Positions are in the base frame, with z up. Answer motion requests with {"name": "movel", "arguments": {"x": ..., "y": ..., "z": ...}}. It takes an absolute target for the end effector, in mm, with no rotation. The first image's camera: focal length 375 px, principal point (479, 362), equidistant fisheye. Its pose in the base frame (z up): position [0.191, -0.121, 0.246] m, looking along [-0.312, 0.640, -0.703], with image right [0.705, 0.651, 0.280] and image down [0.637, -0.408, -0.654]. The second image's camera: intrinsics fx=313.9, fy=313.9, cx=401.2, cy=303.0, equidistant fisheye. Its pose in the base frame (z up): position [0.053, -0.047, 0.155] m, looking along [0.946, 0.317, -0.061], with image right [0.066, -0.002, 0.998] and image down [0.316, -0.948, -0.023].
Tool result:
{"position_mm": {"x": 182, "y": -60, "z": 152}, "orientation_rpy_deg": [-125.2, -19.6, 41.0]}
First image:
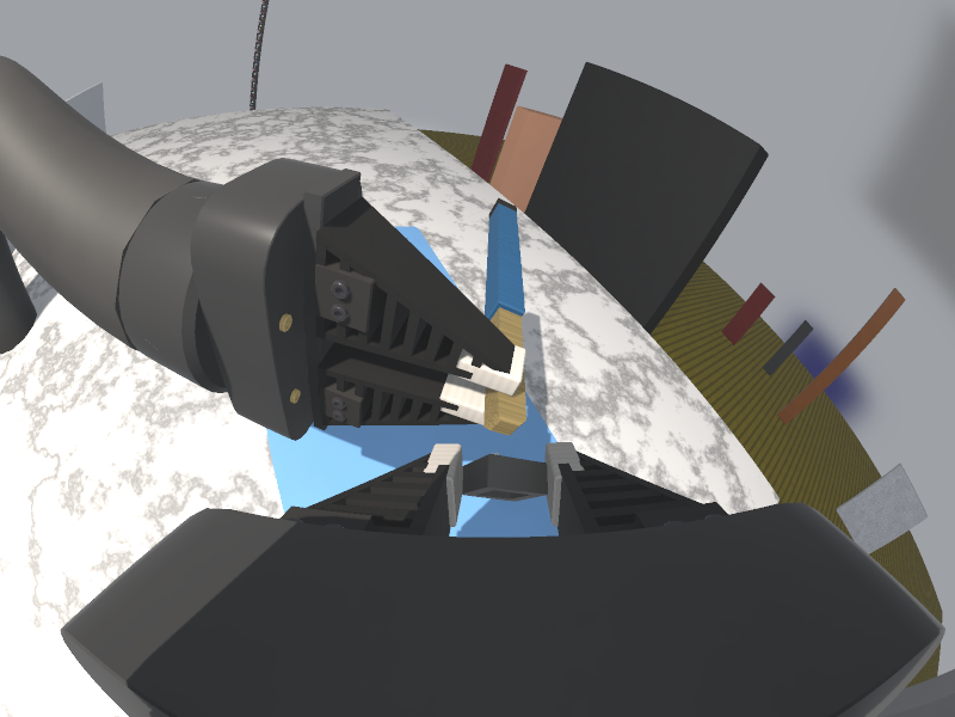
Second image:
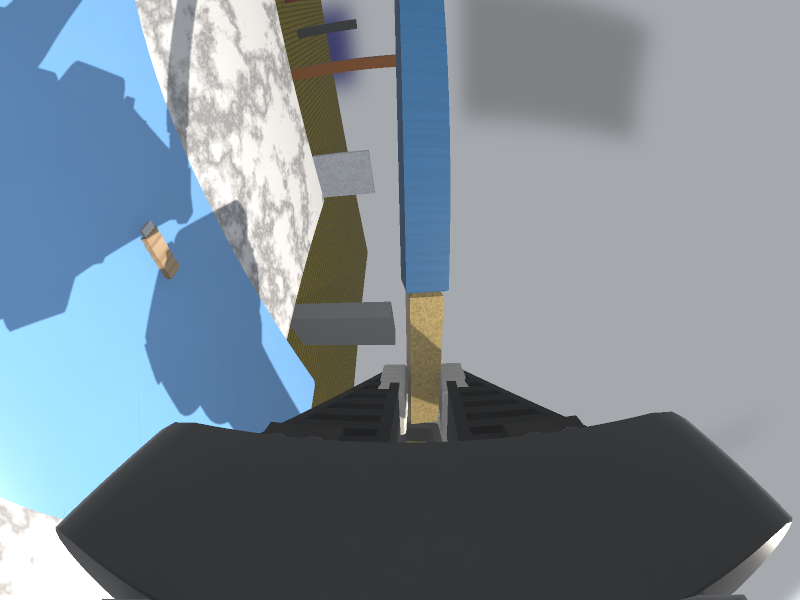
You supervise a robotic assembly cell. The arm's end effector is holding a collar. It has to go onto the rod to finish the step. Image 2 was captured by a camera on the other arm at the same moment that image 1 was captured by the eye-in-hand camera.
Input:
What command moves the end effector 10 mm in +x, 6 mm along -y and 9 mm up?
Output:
{"name": "movel", "arguments": {"x": 192, "y": -66, "z": 161}}
